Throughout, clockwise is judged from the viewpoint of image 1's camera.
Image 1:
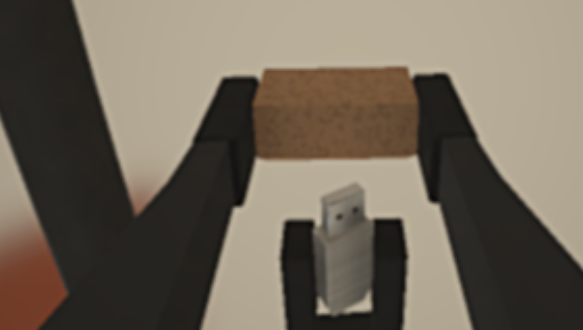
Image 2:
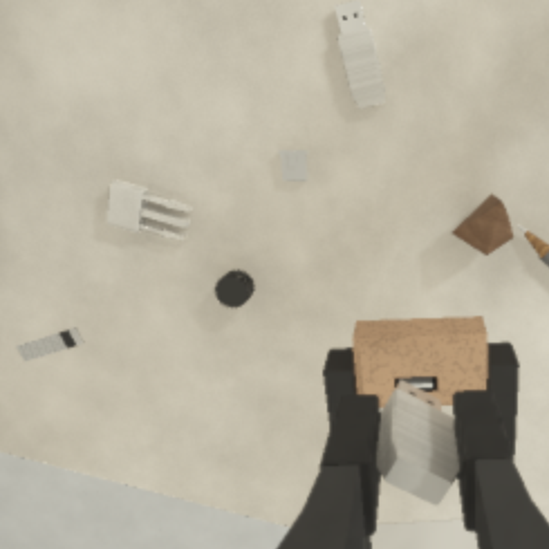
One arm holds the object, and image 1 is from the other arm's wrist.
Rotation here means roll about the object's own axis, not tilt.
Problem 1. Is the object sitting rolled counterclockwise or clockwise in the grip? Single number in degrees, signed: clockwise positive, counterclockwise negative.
-31
